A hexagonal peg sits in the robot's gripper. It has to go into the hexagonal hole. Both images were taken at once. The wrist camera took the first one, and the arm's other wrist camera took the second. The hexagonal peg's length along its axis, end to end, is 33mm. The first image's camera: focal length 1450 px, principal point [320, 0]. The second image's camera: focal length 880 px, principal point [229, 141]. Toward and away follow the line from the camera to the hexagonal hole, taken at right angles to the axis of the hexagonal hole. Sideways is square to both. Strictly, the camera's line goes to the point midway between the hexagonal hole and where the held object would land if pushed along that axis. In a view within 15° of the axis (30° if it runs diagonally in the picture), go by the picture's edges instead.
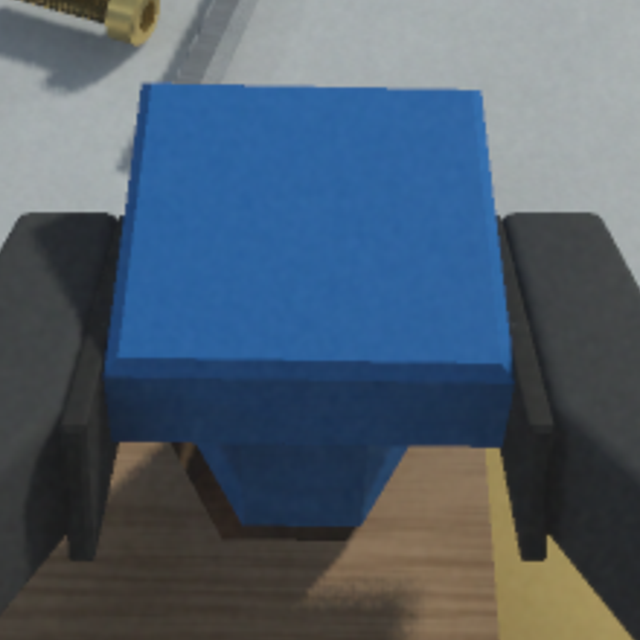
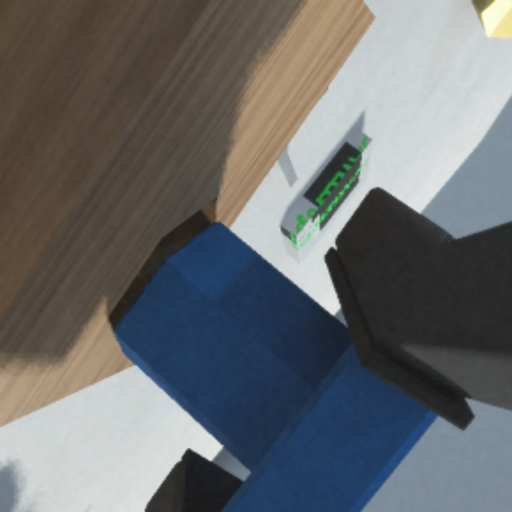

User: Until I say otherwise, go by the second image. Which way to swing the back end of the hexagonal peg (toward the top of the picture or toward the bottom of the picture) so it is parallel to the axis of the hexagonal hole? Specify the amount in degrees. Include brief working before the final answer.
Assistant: Tip at [168, 286]
30 mm back along its center line: [360, 455]
If it were straight, that would be at [365, 447]
The difference has a component of 9.1 px toward the bottom of the picture
At about 8.9 px/mm, that's 9.1 / 8.9 = 1.0 mm
Its back end leans asin(1.0 / 30) = 2° that way, so its tip points toward the top of the picture
=> up, 2°

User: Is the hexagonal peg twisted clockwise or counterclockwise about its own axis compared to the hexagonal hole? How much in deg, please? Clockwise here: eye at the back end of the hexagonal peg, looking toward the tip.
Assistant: counterclockwise, 1°

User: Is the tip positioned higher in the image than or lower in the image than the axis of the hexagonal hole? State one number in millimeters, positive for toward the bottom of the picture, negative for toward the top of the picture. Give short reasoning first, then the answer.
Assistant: Tip at [168, 286], hexagonal hole at [166, 270]
Gap along the axis ≈ 1.4 mm
Pushed straight in, it lands at [159, 279]
Its miss has a component of 11.1 px toward the bottom of the picture
Scale that way ≈ 8.15 px/mm
Offset = 11.1 / 8.15 = 1.4 mm
=> 1.4
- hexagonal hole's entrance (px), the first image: [288, 444]
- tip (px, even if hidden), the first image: [302, 437]
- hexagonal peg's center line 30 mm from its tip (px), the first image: [310, 234]
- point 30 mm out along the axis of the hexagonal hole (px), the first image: [282, 238]
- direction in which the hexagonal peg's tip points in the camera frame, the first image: [-0.03, 0.74, 0.67]
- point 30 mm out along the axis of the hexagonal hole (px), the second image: [363, 430]
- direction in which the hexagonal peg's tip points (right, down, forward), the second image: [-0.75, -0.59, 0.29]
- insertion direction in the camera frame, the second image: [-0.77, -0.57, 0.28]
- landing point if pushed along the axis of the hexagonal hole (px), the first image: [302, 445]
